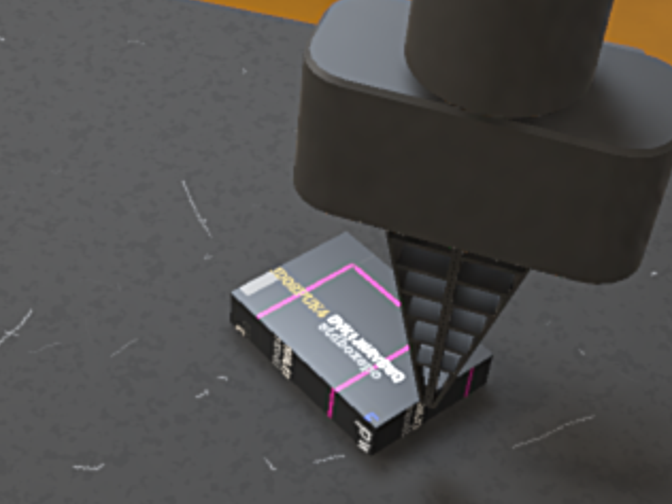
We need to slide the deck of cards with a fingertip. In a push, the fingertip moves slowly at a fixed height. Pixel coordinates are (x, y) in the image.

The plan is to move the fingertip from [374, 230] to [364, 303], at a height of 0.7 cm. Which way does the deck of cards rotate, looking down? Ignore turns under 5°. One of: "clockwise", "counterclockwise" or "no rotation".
counterclockwise
